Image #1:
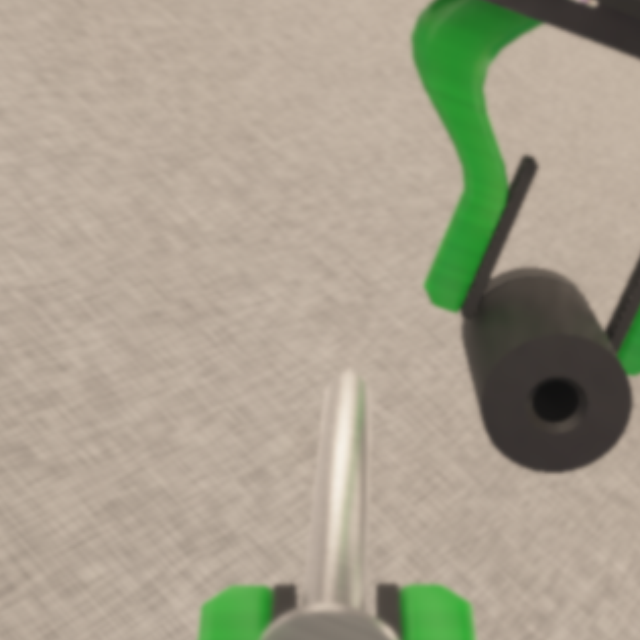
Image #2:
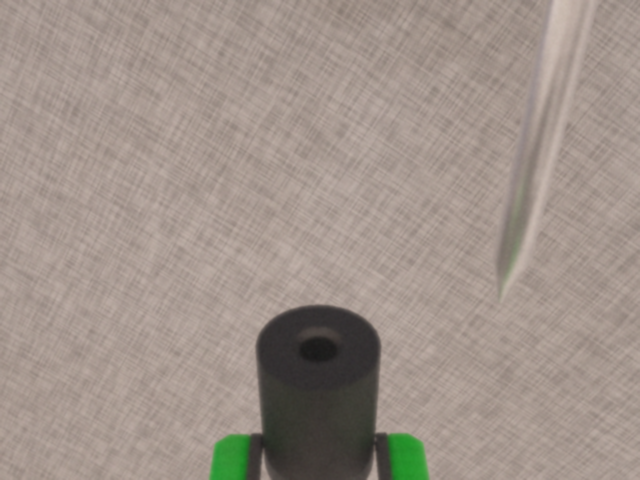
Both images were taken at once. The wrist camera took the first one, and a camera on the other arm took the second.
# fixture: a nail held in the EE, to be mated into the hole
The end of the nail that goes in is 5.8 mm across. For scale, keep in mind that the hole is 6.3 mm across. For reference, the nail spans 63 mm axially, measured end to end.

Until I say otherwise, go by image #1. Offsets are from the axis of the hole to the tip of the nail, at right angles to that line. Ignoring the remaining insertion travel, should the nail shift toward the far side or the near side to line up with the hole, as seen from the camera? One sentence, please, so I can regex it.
It should shift toward the far side.
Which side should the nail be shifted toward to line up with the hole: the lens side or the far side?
the far side
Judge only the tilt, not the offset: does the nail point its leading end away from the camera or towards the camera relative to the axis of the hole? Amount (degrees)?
1° away
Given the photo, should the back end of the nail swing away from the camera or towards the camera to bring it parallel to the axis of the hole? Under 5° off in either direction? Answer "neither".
neither
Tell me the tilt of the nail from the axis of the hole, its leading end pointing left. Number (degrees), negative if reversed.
-2
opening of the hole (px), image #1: (556, 405)
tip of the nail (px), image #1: (349, 369)
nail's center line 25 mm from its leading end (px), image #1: (343, 460)
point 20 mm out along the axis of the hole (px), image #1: (584, 476)
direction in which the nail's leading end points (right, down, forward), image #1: [0.04, -0.29, 0.96]
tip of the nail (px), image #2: (500, 301)
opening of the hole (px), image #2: (318, 344)
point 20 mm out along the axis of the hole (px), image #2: (317, 241)
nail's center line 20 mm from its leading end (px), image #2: (527, 190)
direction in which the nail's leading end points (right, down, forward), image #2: [-0.04, 0.84, 0.54]
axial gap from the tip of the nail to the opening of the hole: 7.2 mm
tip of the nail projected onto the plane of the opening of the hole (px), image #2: (493, 335)
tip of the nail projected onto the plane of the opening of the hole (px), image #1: (349, 347)
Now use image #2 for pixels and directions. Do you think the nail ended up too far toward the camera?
No
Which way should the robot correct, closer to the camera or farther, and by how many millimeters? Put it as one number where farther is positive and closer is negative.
-7.3 mm
